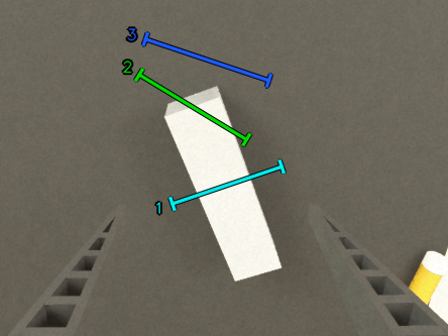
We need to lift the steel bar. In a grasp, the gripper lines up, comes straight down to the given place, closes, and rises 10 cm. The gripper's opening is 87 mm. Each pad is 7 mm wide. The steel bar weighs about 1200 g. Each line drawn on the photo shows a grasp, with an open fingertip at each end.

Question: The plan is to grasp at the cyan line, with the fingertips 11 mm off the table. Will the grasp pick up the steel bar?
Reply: Yes
